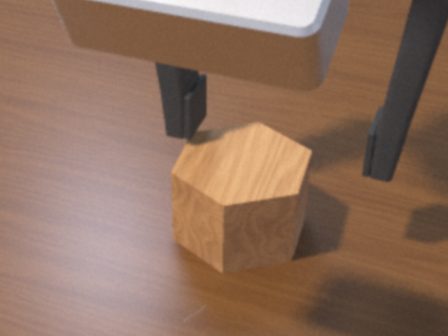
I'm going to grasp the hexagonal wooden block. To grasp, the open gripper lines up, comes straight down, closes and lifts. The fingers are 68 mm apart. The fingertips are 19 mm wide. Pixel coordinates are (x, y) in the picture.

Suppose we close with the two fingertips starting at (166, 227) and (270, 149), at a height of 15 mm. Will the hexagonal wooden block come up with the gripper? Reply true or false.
true
